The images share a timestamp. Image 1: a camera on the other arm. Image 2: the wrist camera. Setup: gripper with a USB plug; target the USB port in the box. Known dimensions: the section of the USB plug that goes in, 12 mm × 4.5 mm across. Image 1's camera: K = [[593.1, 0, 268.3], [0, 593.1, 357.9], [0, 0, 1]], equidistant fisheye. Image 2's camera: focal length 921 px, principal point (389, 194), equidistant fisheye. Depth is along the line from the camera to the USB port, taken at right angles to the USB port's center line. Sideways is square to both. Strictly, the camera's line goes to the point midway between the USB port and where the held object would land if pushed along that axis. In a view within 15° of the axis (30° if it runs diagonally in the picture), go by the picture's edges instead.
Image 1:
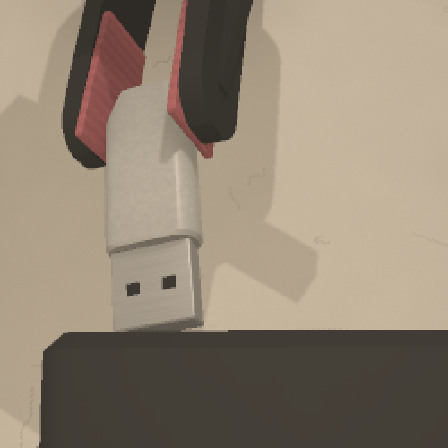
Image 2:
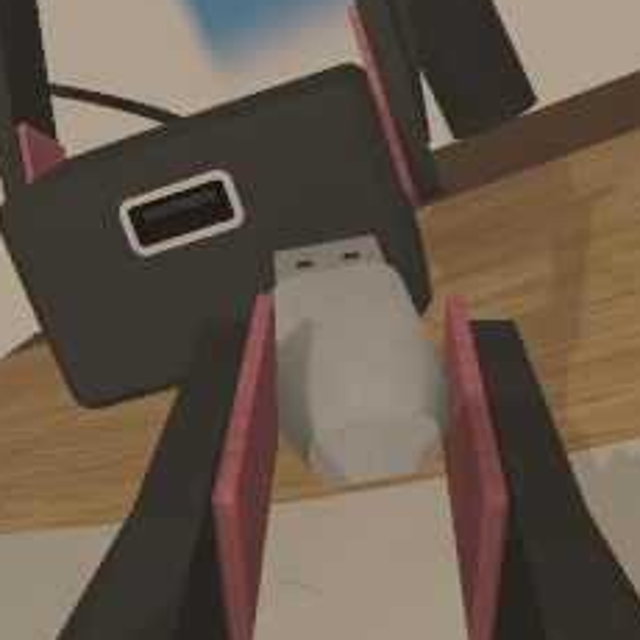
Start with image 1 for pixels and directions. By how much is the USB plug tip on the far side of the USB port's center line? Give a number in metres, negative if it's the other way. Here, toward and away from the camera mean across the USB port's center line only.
0.0115

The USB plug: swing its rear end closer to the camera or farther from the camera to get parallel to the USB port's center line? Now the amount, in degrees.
5.8° closer

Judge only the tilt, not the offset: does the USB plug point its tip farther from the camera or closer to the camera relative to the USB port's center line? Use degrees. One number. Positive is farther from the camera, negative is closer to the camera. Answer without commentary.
-5.8

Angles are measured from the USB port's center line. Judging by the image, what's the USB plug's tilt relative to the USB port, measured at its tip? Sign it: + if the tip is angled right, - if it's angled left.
5.7°

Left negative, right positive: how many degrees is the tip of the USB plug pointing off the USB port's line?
5.7°

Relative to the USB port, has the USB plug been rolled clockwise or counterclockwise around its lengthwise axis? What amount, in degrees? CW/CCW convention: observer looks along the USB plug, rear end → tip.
9.9° clockwise

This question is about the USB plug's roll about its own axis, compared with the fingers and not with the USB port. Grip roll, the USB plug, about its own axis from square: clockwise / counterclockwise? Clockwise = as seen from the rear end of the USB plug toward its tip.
Counterclockwise

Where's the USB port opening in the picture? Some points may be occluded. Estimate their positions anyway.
(272, 340)

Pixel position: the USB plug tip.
(158, 329)

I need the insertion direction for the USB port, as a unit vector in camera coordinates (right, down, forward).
[0.00, 0.99, -0.15]

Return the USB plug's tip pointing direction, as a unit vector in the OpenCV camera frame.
[0.11, 0.97, -0.24]

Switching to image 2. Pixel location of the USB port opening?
(180, 213)

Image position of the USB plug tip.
(326, 260)

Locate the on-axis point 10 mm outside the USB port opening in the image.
(163, 237)

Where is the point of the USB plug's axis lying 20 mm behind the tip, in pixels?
(345, 333)

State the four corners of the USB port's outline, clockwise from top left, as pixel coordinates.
(125, 209), (221, 177), (236, 218), (141, 248)

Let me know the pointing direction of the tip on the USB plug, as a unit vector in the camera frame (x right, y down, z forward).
[-0.15, -0.29, 0.94]

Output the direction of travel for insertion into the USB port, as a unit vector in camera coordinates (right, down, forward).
[-0.02, -0.24, 0.97]

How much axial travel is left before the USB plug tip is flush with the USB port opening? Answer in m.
0.0034 m

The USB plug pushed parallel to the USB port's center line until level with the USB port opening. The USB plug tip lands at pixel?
(327, 251)

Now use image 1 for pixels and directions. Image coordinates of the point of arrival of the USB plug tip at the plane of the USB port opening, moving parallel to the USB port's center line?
(158, 354)

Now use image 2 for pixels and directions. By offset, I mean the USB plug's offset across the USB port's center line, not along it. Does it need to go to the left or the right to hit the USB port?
left
